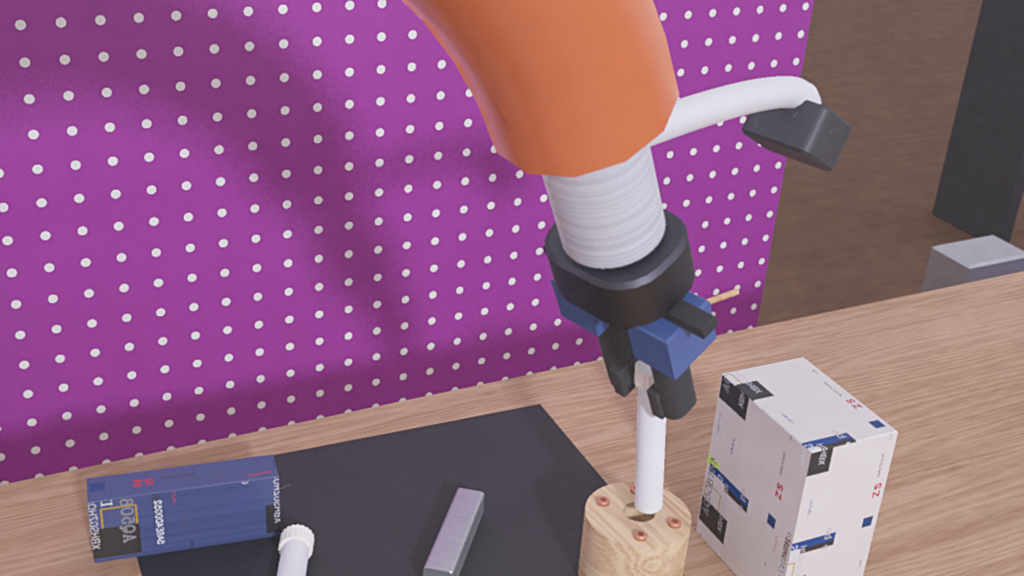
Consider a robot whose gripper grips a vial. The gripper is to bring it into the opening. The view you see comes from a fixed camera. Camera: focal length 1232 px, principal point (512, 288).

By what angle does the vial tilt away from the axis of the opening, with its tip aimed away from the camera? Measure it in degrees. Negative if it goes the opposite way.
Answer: 3
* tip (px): (648, 506)
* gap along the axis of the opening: 7.2 mm
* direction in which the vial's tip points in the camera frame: [0.03, 0.88, 0.48]
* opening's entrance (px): (639, 511)
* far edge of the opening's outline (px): (640, 502)

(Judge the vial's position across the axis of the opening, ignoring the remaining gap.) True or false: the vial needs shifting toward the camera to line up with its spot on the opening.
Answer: False

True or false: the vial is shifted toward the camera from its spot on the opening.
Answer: True
